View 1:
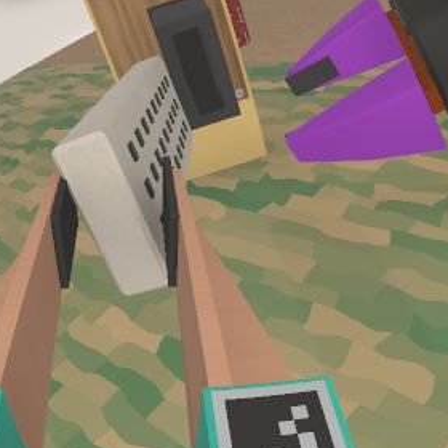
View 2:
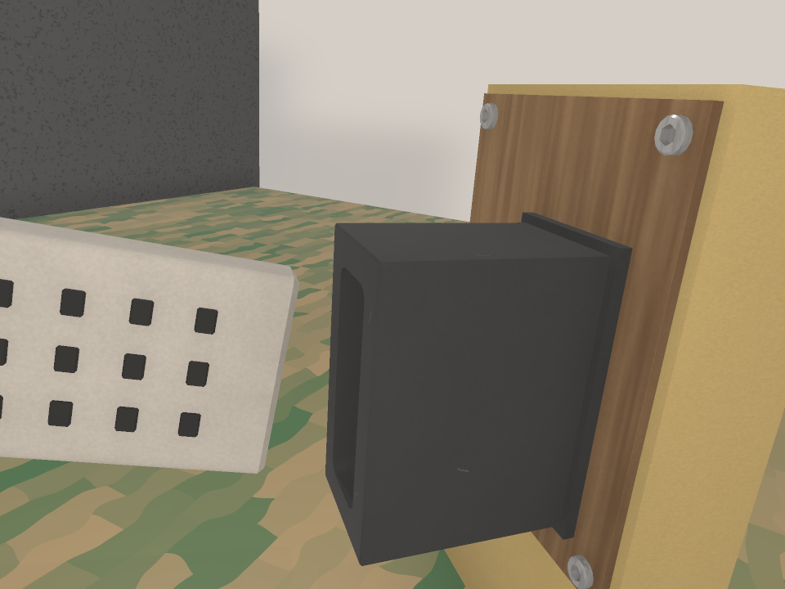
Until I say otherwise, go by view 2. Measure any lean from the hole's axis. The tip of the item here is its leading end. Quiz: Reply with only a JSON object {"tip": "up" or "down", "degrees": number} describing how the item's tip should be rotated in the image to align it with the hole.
{"tip": "up", "degrees": 12}
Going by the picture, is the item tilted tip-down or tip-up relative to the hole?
tip-down
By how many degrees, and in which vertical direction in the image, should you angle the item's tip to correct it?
12° up
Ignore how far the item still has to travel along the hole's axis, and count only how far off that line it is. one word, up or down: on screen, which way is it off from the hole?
up
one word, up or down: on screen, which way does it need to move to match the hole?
down
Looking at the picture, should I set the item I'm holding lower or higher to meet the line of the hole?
lower
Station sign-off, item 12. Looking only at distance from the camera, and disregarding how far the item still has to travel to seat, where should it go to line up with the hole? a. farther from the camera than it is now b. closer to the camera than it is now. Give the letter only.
b
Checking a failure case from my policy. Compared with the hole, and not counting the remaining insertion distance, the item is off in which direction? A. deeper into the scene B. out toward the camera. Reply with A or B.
A
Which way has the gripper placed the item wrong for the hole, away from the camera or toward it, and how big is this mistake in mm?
Away from the camera, 21 mm.
